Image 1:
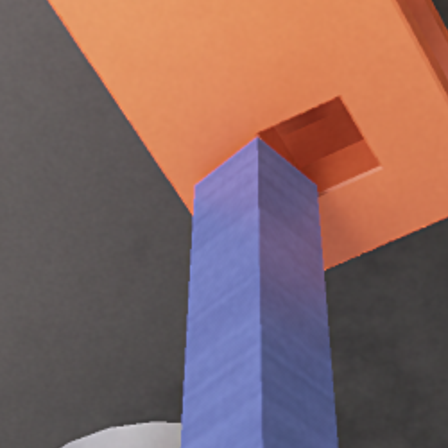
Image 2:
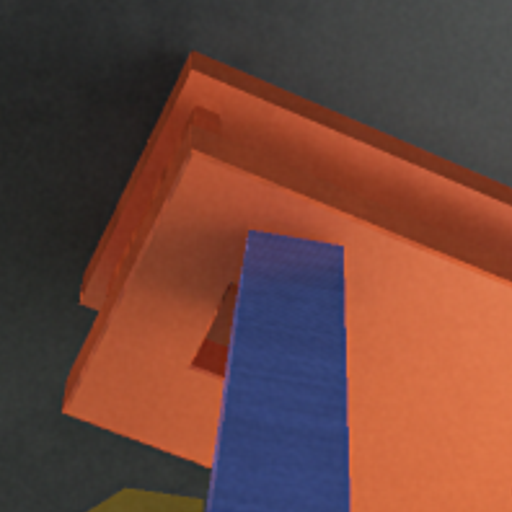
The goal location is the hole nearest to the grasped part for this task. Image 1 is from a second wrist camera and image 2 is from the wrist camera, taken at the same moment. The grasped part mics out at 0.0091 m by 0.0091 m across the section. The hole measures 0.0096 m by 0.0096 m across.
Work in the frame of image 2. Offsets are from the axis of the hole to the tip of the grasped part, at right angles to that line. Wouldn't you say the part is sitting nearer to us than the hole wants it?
Yes
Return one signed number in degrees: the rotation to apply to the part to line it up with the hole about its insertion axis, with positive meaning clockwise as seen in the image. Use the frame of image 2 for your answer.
15.5
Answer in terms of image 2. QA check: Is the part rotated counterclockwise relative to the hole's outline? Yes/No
Yes
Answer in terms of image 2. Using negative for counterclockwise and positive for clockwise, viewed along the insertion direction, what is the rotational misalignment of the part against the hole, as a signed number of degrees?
-15.5°
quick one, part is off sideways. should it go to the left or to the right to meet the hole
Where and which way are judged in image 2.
to the left
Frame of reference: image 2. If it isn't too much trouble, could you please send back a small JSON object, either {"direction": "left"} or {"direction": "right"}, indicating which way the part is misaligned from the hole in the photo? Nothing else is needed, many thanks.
{"direction": "right"}
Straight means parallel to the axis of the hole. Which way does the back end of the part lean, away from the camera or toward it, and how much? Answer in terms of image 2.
Toward the camera, 3.6 degrees.
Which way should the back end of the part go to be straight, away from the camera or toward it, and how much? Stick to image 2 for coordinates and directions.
Away from the camera, 3.6 degrees.
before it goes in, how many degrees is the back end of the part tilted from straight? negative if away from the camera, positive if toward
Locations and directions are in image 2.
+3.6°
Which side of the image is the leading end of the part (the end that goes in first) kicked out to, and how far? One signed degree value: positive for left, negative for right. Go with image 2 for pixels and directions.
-4.4°
